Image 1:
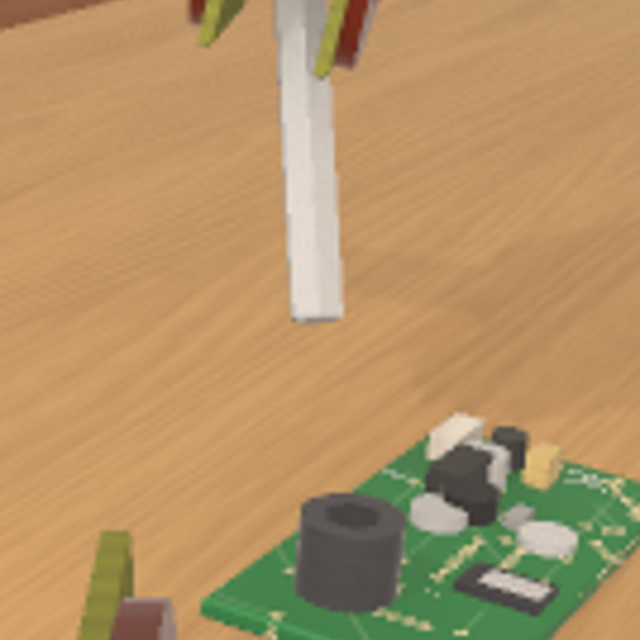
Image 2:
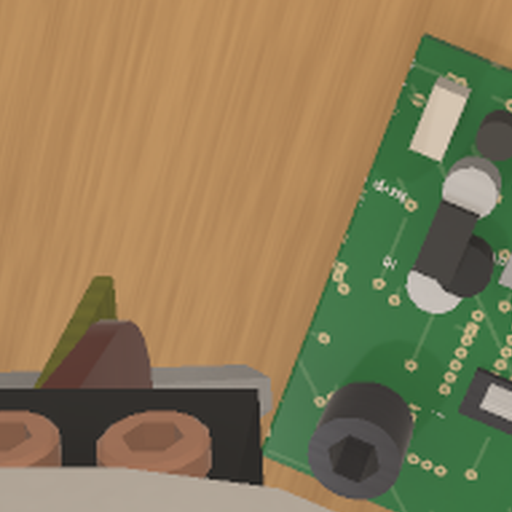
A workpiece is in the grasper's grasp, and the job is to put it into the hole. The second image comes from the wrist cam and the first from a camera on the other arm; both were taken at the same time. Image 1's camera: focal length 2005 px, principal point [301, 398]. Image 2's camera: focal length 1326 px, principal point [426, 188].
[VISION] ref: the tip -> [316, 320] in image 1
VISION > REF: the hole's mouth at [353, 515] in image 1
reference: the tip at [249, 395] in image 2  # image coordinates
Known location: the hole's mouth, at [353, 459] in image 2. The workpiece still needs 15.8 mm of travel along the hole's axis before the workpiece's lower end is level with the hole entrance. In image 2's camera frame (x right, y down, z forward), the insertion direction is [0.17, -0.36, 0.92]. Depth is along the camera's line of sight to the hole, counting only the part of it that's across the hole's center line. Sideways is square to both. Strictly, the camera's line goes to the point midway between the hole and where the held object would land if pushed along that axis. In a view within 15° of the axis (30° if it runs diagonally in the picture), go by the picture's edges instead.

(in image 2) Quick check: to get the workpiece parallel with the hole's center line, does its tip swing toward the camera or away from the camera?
Toward
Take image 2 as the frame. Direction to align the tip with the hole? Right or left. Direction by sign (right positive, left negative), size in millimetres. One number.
+14.0
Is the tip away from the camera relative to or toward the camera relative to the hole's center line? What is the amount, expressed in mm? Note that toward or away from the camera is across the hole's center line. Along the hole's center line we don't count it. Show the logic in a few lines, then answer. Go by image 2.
Image 2: tip at [249, 395], hole at [353, 459]
Image 1: tip at [316, 320], hole at [353, 515]
Let g be the gap along the axis, d the offset away from image 2's camera, and s the offset to the right in image 2
s ≈ -14.0 mm
In image 2 it looks -2.1 mm out along the axis: 0.57 g + 0.82 d + 0.06 s = -2.1
In image 1 it looks 21.9 mm out along the axis: 0.9 g - 0.38 d - 0.2 s = 21.9
Solving: g = 15.9 mm, d = -12.6 mm
Final answer: 12.6 mm toward
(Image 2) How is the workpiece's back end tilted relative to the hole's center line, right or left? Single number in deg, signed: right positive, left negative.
-21
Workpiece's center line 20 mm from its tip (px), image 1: [307, 150]
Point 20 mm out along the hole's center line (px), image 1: [371, 346]
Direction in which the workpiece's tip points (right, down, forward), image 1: [0.05, 0.99, -0.09]
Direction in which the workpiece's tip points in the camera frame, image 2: [0.33, 0.11, 0.94]
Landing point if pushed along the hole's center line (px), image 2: [287, 328]
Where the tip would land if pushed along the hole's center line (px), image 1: [304, 445]
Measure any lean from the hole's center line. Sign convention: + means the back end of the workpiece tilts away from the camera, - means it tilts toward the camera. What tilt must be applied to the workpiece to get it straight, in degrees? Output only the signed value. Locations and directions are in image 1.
-27
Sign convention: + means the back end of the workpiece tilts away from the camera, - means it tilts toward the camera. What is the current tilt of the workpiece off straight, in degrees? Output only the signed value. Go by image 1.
+27
